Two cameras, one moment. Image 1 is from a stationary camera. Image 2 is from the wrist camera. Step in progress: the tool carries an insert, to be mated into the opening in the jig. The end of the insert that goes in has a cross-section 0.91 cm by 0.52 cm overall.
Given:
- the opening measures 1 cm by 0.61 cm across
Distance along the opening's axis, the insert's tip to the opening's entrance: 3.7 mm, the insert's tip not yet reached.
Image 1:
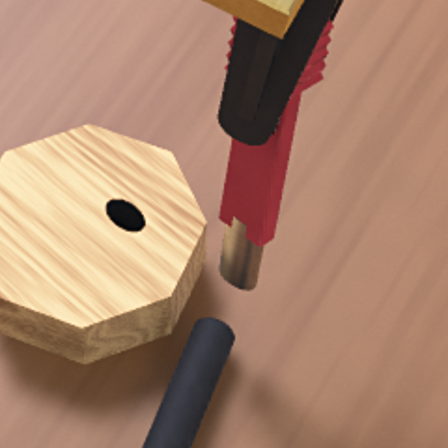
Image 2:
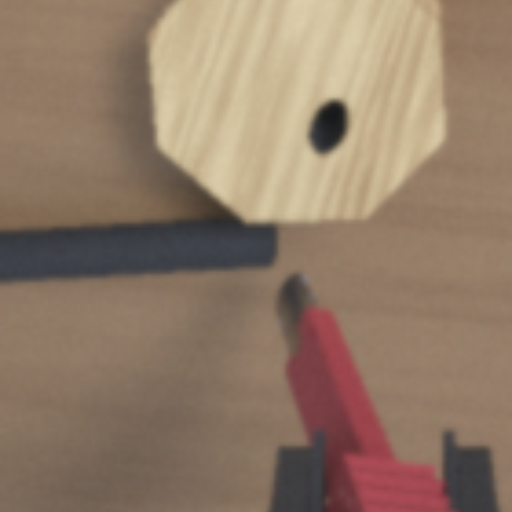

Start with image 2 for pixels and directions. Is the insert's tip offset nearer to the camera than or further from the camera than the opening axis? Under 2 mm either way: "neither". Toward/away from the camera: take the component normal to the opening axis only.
further

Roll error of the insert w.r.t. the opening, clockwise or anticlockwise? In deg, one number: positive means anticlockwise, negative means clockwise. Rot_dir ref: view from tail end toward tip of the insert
+1

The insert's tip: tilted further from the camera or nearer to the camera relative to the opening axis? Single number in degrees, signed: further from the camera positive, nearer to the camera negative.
+4

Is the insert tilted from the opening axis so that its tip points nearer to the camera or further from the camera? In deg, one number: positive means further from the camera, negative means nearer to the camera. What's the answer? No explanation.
+4

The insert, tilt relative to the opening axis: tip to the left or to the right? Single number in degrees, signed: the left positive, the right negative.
+17

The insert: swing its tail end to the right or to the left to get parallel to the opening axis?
left

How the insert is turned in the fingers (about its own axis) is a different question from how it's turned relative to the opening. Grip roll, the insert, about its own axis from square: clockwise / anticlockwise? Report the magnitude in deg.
19° clockwise
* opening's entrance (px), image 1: (125, 215)
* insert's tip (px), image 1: (237, 277)
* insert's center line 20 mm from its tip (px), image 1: (250, 201)
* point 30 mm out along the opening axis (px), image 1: (121, 130)
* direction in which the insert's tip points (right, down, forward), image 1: [-0.11, 0.79, 0.60]
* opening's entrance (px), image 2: (328, 126)
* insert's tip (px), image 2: (292, 297)
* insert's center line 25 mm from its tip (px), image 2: (325, 386)
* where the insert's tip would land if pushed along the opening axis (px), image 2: (294, 285)
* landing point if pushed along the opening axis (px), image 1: (236, 287)

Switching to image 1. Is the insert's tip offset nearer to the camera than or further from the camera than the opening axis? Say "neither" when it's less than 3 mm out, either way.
nearer

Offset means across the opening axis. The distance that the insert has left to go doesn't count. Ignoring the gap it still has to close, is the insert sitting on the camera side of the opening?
Yes
